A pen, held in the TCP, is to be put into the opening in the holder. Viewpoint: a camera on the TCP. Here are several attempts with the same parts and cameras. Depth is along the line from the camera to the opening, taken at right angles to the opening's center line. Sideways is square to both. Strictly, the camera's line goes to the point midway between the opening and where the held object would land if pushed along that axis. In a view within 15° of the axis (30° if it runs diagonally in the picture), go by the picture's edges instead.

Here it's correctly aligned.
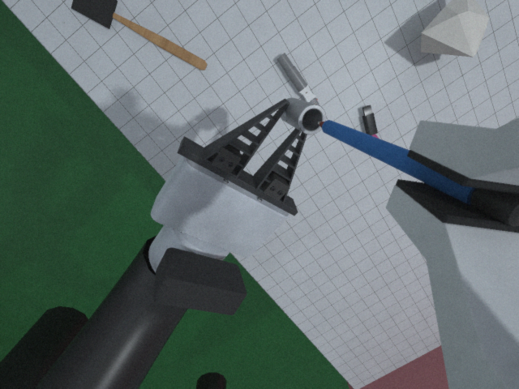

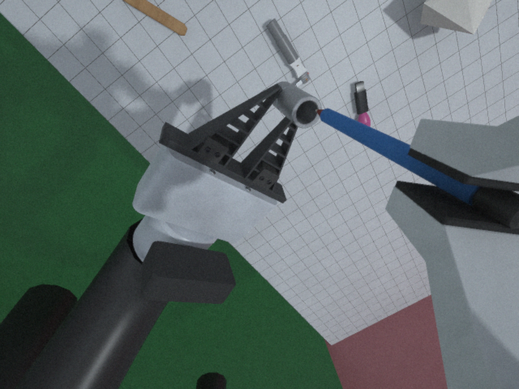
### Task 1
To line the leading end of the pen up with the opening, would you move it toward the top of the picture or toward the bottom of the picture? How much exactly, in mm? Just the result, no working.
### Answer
4.1 mm down
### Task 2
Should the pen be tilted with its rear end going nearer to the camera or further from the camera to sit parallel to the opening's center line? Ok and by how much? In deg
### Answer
3° further
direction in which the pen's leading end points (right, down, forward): [-0.25, -0.50, 0.83]

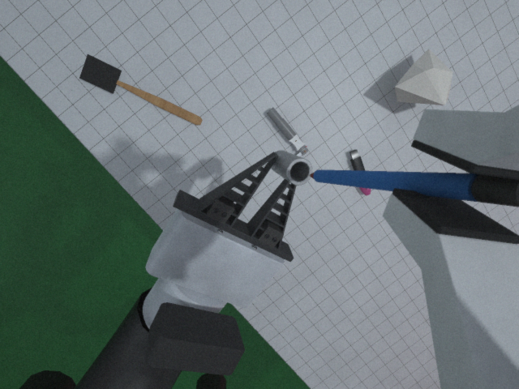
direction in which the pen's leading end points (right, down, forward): [-0.26, -0.11, 0.96]

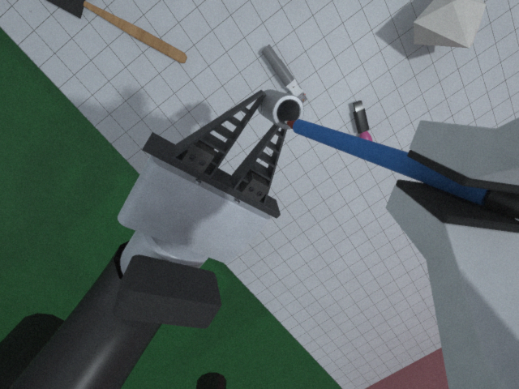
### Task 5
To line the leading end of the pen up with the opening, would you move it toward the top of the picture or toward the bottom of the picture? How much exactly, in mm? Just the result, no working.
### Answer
5.4 mm up
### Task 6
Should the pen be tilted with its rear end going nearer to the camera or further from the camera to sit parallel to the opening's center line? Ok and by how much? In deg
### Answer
14° nearer
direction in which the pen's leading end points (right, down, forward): [-0.47, -0.42, 0.78]
